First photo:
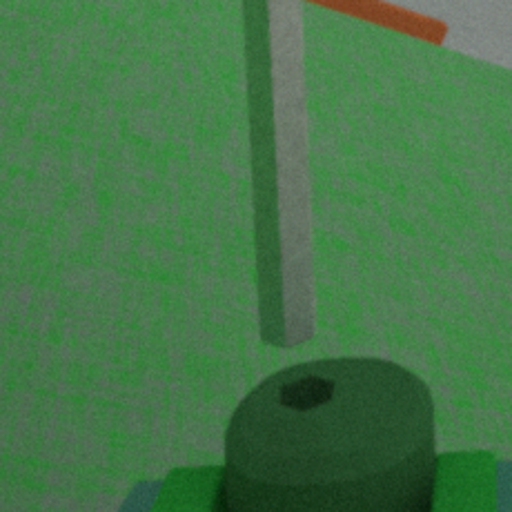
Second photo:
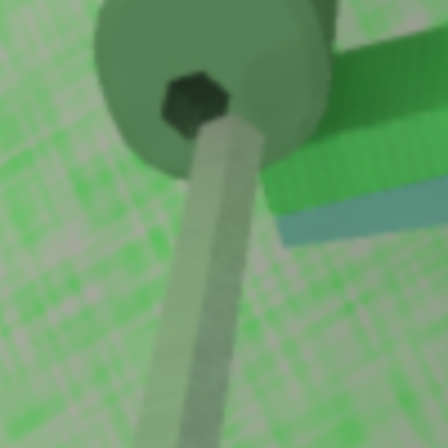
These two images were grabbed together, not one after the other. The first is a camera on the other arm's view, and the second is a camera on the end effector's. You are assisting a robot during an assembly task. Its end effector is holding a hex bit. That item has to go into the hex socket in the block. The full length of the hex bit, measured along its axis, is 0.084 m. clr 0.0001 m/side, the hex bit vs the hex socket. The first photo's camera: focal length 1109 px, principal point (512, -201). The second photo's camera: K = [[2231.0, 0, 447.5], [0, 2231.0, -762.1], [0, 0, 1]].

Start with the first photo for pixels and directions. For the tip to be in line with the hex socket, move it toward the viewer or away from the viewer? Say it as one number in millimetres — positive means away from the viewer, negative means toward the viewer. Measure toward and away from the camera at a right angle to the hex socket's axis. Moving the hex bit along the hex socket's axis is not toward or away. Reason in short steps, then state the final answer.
The first photo: tip at (289, 333), hex socket at (306, 393)
The second photo: tip at (229, 146), hex socket at (195, 105)
Let g be the gap along the axis, d the offset away from the first photo's camera, and s the offset to the right in the first photo
s ≈ -1.4 mm
In the first photo it looks 5.4 mm out along the axis: 0.86 g + 0.51 d = 5.4
In the second photo it looks 3.5 mm across the axis (right is positive): -0.77 d - 0.64 s = 3.5
Solving: g = 8.3 mm, d = -3.4 mm
=> +3.4
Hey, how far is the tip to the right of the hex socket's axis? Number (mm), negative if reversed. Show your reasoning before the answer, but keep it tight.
Tip at (289, 333), hex socket at (306, 393)
Gap along the axis ≈ 8.3 mm
Pushed straight in, it lands at (293, 414)
Its miss has a component of 14.5 px to the left
Scale that way ≈ 10.3 px/mm
Offset = 14.5 / 10.3 = 1.4 mm
=> -1.4
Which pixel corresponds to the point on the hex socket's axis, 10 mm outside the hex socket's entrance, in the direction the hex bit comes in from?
(301, 297)
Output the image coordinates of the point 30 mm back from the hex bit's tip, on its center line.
(273, 33)
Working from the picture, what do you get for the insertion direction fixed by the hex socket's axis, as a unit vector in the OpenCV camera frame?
[0.04, 1.00, 0.06]
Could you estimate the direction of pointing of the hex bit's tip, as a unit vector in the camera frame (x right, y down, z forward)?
[0.03, 1.00, 0.08]
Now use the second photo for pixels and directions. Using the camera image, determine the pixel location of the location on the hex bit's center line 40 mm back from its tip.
(179, 426)
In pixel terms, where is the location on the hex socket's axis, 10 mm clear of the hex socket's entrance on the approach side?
(182, 159)
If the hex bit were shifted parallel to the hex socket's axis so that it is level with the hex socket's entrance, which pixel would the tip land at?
(238, 102)
